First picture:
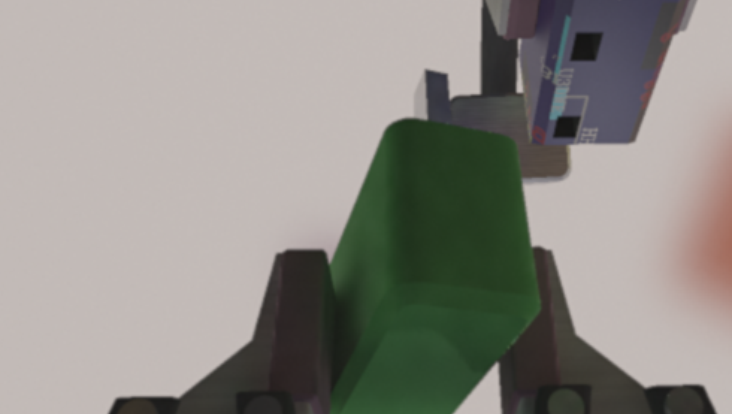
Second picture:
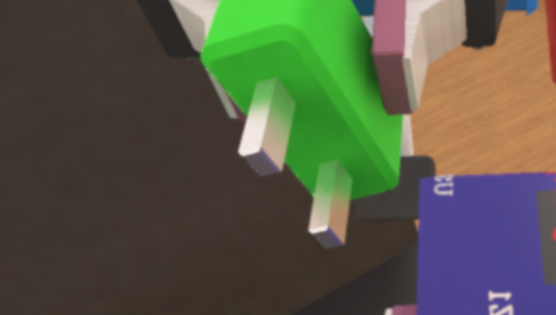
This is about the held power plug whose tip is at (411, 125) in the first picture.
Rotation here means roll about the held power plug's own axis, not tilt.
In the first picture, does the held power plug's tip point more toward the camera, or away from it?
Away

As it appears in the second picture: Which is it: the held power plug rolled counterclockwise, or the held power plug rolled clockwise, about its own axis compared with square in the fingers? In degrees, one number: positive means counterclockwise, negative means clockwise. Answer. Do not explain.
+17
